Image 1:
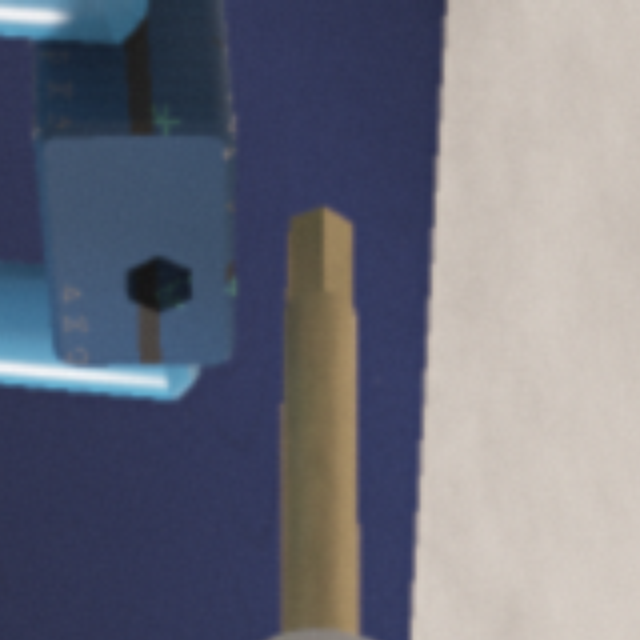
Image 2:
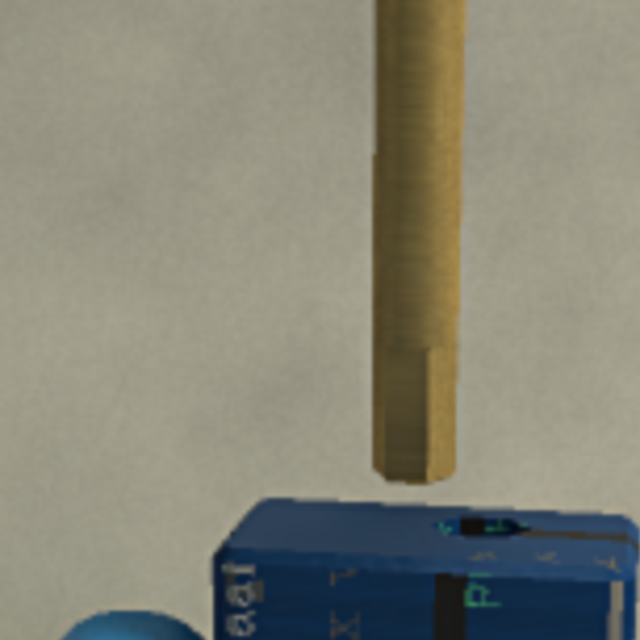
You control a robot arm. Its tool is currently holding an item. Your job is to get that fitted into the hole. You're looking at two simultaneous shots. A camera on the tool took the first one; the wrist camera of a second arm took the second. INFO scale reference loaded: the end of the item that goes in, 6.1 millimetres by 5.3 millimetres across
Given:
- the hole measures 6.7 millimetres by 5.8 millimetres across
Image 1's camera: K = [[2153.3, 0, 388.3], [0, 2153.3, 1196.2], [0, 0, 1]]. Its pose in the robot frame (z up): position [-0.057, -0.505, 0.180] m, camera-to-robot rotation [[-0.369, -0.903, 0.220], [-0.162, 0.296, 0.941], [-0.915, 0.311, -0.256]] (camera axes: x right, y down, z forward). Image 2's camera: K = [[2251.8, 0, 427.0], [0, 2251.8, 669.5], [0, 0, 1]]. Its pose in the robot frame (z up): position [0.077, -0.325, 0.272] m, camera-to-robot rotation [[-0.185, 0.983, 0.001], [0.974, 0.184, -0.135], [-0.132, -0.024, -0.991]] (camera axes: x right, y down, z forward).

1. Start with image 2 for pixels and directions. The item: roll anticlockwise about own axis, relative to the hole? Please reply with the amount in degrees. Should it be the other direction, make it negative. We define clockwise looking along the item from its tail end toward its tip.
-4

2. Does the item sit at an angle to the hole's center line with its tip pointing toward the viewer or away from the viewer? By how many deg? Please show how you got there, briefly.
If it were straight, the item would be seen about 78° from end-on
It's seen about 74° from end-on
Its tail end leans 78 - 74 = 4° toward the viewer, so its tip points away from the viewer
Answer: 4° away

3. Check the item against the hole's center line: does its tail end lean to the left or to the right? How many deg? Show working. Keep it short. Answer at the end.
Tip at (412, 475)
20 mm back along its center line: (417, 196)
If it were straight, that would be at (419, 194)
The difference has a component of 2.1 px to the left
At about 14.38 px/mm, that's 2.1 / 14.38 = 0.1 mm
Its tail end leans asin(0.1 / 20) = 0° that way
Answer: 0°

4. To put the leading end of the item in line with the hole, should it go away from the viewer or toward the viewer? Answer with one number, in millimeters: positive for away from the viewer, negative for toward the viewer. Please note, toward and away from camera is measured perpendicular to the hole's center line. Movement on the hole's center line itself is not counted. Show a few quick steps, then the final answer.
Image 2: tip at (412, 475), hole at (481, 527)
Image 1: tip at (319, 231), hole at (159, 285)
Let g be the gap along the axis, d the offset away from image 2's camera, and s the offset to the right in image 2
s ≈ -4.8 mm
In image 2 it looks 3.6 mm out along the axis: 0.97 g + 0.22 d = 3.6
In image 1 it looks 14.3 mm across the axis (right is positive): 1.0 d + 0.06 s = 14.3
Solving: g = 0.4 mm, d = 14.6 mm
Answer: -14.6
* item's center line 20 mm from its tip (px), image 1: (319, 407)
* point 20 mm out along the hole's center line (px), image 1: (170, 458)
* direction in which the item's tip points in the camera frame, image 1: [-0.01, -0.92, 0.40]
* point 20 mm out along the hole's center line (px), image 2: (491, 220)
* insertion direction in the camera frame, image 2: [-0.03, 0.96, 0.29]
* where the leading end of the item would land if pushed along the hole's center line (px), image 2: (412, 480)
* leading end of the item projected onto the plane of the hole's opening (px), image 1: (319, 228)
